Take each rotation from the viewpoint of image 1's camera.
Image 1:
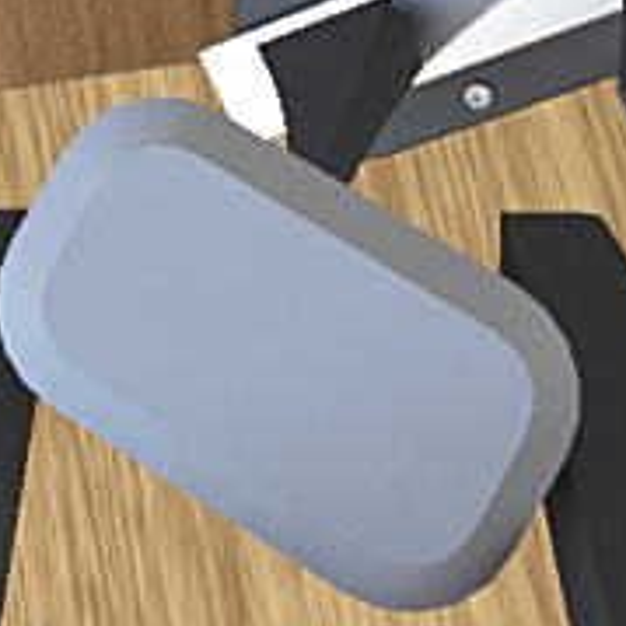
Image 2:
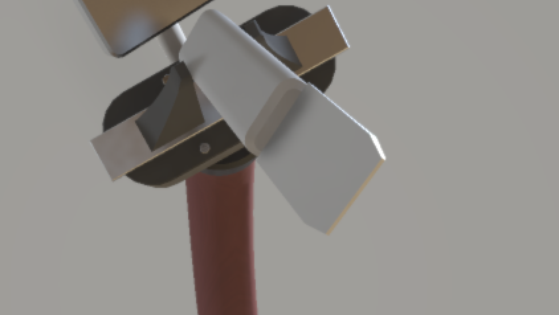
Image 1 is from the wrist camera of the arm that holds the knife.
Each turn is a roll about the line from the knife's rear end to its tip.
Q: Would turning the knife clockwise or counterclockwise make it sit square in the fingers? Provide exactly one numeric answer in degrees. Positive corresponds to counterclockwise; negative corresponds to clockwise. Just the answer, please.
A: 31

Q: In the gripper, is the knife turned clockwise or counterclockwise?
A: clockwise

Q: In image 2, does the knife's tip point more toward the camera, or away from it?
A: toward
